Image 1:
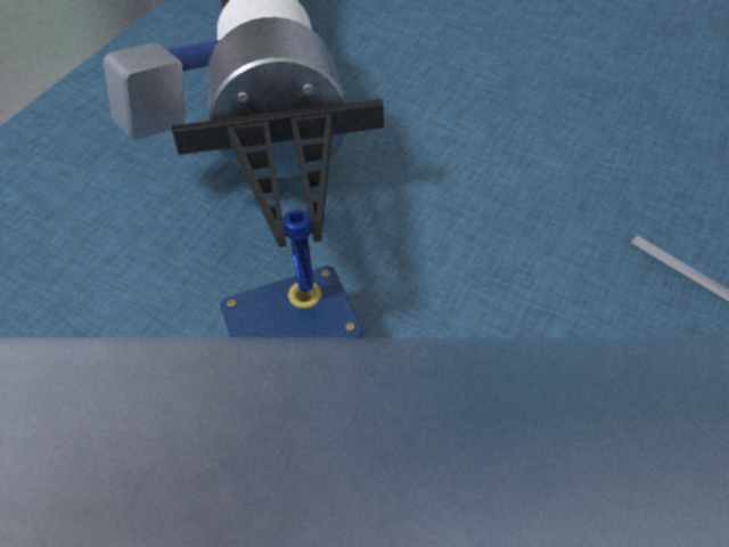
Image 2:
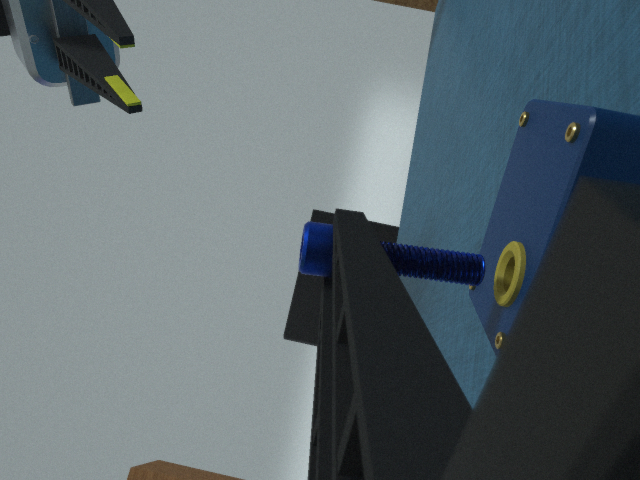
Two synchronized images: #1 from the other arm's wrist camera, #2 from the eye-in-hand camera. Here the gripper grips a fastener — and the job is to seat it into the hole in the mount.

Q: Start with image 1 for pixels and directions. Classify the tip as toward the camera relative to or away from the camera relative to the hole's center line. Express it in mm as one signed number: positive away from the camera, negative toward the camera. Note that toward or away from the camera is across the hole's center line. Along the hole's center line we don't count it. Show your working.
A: Image 1: tip at x=305, y=286, hole at x=304, y=293
Image 2: tip at x=478, y=270, hole at x=505, y=273
Let g be the gap along the axis, d the offset away from image 1's camera, and s the offset to the right in image 1
s ≈ 1.0 mm
In image 1 it looks 3.1 mm out along the axis: 0.58 g + 0.81 d = 3.1
In image 2 it looks 5.9 mm out along the axis: 0.95 g - 0.27 d + 0.16 s = 5.9
Solving: g = 5.9 mm, d = -0.4 mm
Final answer: -0.4
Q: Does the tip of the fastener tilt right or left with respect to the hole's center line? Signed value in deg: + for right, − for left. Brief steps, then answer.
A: Tip at x=305, y=286
30 mm back along its center line: x=299, y=240
If it were straight, that would be at x=300, y=247
The difference has a component of 0.2 px left
At about 2.24 px/mm, that's 0.2 / 2.24 = 0.1 mm
Its tail end leans asin(0.1 / 30) = 0° that way
Final answer: 0
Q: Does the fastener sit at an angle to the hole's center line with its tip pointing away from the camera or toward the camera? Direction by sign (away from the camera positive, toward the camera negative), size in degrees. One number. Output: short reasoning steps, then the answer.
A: If it were straight, the fastener would be seen about 36° from end-on
It's seen about 45° from end-on
Its tail end leans 45 - 36 = 9° away from the camera, so its tip points toward the camera
Final answer: -9
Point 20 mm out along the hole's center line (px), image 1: x=301, y=268
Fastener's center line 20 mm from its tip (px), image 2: x=398, y=259
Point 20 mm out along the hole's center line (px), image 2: x=422, y=255
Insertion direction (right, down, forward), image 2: [0.98, 0.21, -0.04]
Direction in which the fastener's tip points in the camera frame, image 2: [0.99, 0.13, 0.09]
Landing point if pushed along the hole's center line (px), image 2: x=503, y=275
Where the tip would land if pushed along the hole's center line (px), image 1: x=306, y=293
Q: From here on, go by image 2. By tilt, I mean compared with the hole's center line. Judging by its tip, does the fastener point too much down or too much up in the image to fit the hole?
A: up
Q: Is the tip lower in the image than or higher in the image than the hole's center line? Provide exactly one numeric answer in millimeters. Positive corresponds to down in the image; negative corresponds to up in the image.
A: 0.6
